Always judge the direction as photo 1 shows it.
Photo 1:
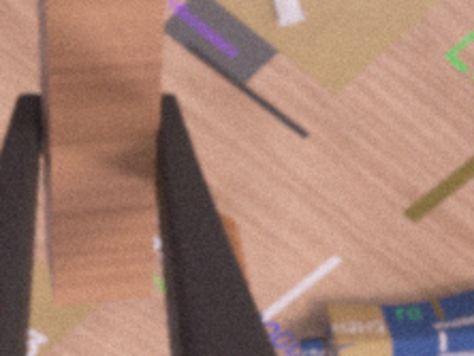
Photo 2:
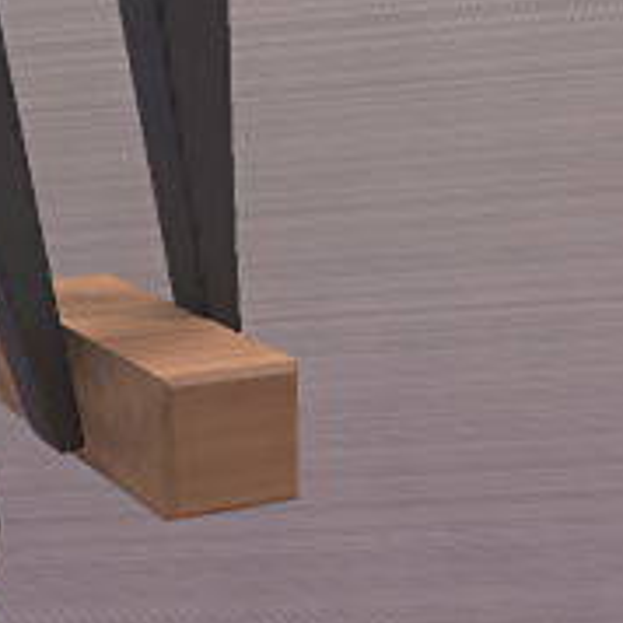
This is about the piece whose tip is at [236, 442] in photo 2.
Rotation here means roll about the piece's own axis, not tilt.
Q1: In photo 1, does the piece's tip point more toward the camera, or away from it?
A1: away

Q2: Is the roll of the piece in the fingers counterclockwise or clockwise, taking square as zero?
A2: counterclockwise

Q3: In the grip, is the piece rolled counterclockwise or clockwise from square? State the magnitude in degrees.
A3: counterclockwise, 8 degrees
